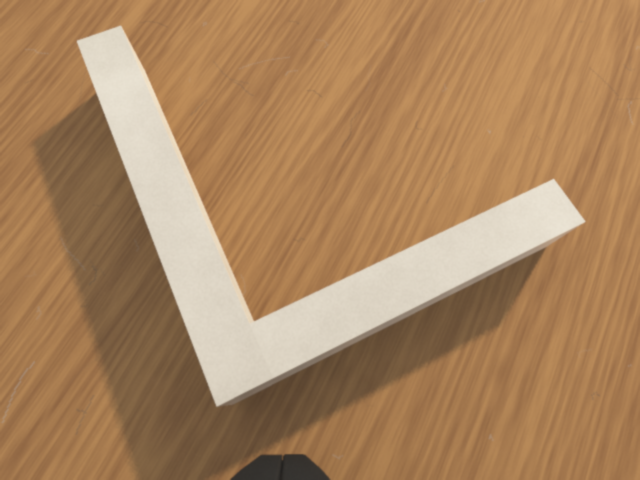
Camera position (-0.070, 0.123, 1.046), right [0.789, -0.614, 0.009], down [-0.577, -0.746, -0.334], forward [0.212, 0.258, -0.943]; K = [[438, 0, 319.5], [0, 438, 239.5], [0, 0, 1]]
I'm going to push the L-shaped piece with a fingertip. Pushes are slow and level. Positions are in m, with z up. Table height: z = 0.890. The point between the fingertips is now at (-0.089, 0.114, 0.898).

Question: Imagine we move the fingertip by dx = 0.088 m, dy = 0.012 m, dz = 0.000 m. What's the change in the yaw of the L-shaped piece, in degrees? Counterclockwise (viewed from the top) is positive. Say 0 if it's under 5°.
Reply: 8
